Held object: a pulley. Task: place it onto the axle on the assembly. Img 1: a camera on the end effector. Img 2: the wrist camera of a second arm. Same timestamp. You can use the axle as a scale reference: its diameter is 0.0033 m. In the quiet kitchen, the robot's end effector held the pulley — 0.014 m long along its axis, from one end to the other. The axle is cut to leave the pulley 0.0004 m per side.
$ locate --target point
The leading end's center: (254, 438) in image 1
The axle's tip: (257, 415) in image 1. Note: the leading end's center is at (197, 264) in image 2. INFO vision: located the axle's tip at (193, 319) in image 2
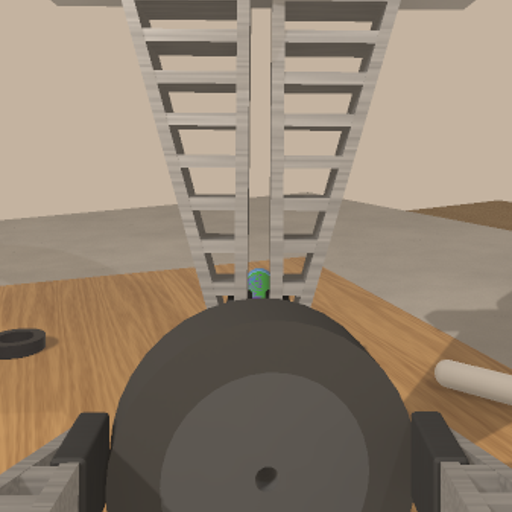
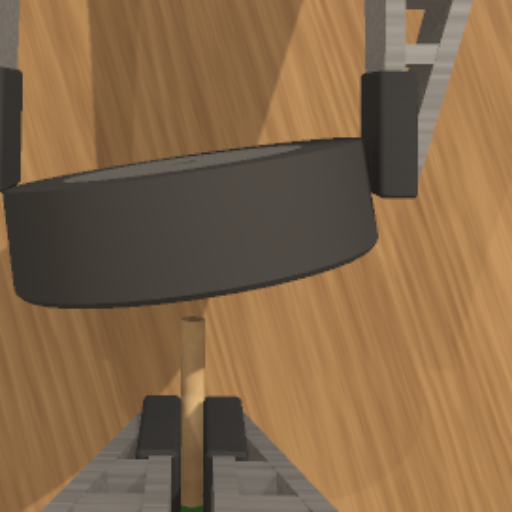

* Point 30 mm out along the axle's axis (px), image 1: (256, 504)
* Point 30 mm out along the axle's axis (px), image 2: (195, 102)
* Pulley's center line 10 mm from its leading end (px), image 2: (186, 193)
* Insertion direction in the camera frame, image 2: [-0.01, 0.99, -0.10]
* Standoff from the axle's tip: 7.4 mm
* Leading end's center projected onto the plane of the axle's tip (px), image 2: (196, 317)
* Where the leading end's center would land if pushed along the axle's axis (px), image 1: (254, 420)
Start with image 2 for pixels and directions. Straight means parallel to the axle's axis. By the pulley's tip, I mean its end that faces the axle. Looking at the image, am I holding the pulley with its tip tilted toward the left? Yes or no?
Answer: No
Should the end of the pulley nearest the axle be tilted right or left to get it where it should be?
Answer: left
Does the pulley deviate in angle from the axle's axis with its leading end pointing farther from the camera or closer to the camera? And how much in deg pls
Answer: 0 deg
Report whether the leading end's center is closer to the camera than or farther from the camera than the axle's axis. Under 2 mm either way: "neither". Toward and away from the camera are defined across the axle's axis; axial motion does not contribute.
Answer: neither
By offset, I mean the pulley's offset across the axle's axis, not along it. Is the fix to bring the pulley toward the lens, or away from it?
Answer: Toward the lens, 0.9 mm.
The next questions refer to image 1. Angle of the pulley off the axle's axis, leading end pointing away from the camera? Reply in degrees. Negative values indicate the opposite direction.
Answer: 0
